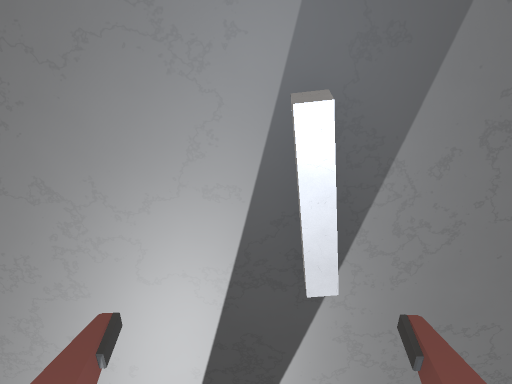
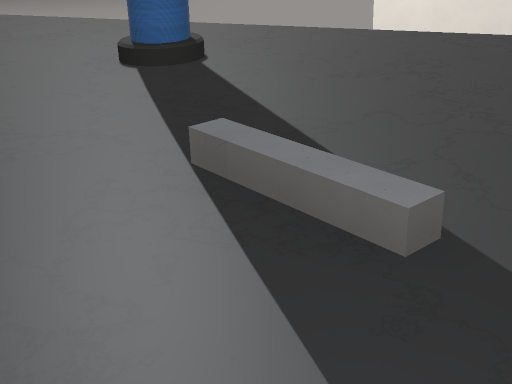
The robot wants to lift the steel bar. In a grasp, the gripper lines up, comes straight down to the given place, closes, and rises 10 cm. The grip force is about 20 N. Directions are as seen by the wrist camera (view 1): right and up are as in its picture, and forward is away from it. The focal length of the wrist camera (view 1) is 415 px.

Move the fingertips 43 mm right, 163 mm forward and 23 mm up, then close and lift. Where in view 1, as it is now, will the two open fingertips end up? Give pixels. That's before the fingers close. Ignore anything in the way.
[259, 213] and [378, 213]

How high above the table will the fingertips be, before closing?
25 mm

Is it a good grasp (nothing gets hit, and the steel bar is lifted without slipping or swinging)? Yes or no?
No
